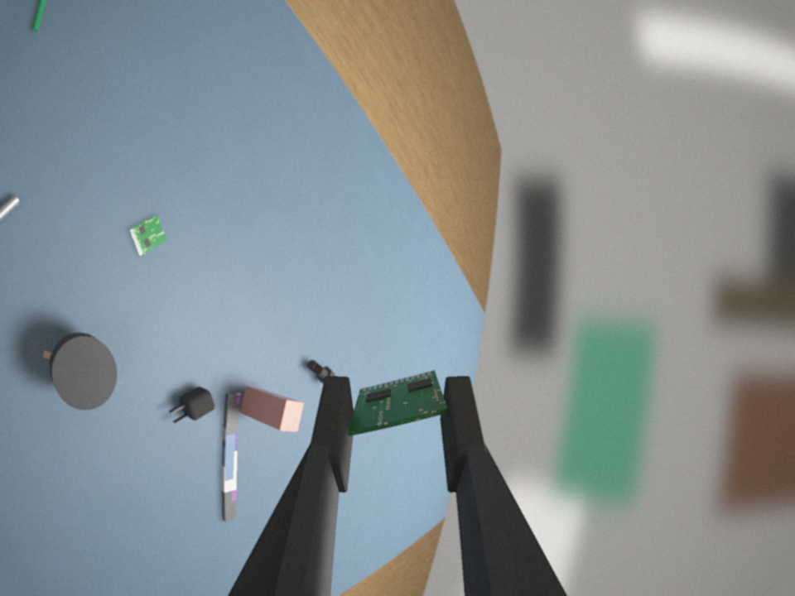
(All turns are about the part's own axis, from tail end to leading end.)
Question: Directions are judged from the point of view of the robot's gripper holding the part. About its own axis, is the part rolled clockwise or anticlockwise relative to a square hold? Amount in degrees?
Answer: 15° anticlockwise
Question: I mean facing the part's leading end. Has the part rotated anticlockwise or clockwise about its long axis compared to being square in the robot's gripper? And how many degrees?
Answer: 15° clockwise
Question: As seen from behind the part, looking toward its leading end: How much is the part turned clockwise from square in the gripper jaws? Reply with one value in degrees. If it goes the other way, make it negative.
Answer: -15
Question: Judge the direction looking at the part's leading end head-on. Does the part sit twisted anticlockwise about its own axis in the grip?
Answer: no
